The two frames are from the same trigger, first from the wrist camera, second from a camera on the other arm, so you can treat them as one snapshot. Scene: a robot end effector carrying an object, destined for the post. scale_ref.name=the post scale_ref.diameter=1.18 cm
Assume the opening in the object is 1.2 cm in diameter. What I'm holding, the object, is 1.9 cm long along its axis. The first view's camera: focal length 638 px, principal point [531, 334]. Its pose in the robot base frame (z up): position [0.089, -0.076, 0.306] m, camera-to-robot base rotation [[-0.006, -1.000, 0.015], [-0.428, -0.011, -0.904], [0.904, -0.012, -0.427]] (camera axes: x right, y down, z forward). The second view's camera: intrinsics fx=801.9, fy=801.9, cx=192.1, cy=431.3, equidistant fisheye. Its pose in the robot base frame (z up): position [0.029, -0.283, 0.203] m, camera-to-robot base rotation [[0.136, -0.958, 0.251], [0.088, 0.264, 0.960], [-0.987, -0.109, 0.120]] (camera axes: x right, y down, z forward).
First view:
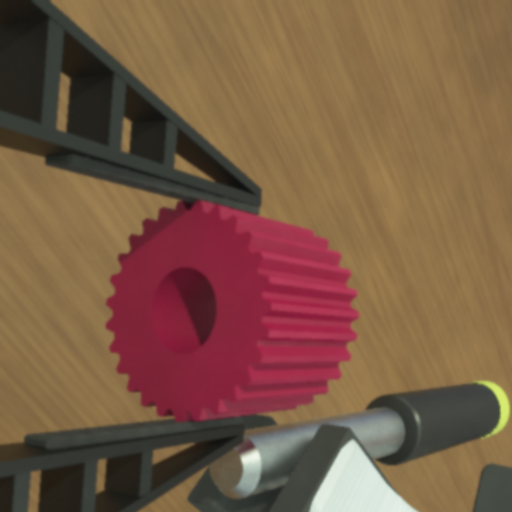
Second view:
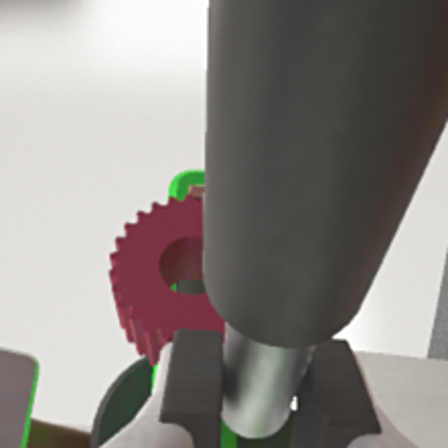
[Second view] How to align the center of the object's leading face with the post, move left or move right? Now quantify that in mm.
Right, 12.8 mm

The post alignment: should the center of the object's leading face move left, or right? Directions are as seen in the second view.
Right
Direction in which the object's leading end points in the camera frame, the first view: [0.35, 0.03, 0.94]
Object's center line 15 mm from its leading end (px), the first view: [206, 312]

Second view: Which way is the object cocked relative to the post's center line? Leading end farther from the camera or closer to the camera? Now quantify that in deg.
Closer, 1°
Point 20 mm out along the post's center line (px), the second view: [246, 436]
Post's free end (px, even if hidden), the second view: [253, 407]
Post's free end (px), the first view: [226, 467]
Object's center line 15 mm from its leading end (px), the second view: [192, 297]
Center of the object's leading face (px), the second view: [191, 265]
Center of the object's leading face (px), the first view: [281, 317]
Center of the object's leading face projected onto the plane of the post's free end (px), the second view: [191, 259]
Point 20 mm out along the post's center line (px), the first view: [116, 492]

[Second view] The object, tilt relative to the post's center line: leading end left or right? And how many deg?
0°
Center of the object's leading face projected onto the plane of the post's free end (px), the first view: [290, 318]

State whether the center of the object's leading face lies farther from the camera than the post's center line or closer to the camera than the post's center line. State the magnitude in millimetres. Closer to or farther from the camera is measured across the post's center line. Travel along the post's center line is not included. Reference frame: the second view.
Farther, 26.6 mm
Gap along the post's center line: 2.1 mm

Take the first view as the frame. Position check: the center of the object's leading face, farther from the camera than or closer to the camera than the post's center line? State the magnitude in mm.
Closer, 16.6 mm

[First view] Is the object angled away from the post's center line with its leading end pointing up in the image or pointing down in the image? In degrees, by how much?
Down, 1°
